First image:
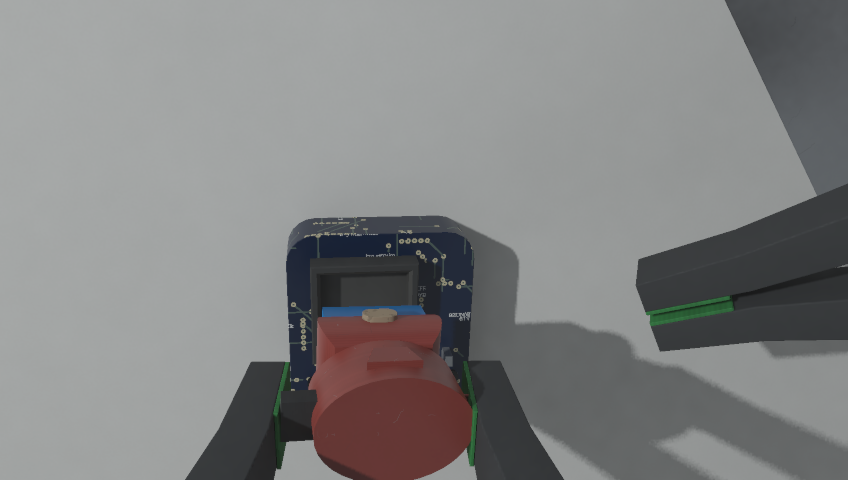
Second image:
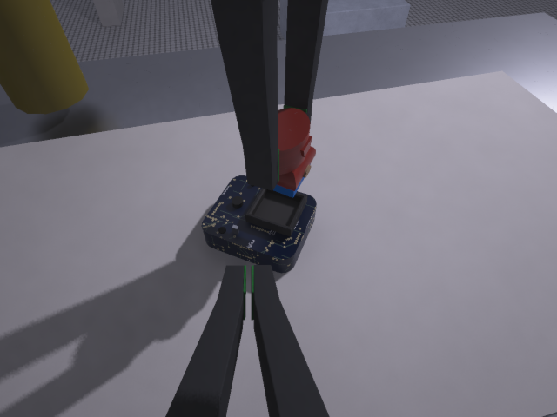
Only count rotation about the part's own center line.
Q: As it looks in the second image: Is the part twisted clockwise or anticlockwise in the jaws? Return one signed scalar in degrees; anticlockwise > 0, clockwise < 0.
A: -3
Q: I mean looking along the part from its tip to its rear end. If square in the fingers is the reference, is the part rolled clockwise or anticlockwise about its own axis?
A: Anticlockwise
